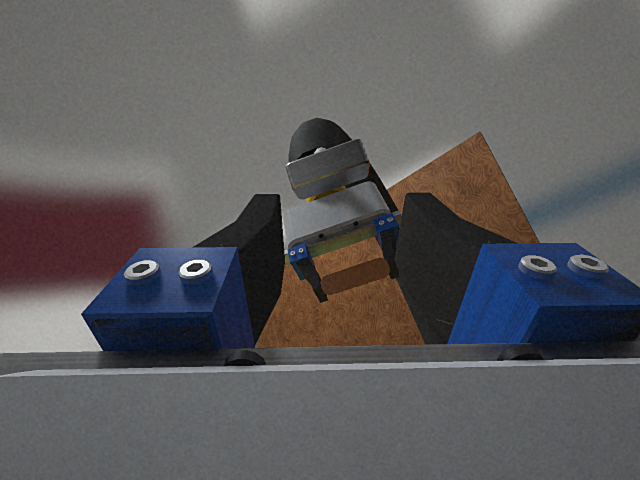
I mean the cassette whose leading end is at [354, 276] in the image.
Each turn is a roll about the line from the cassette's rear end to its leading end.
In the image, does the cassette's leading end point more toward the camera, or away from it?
toward
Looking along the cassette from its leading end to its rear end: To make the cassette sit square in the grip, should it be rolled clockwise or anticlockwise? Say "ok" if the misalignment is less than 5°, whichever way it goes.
ok
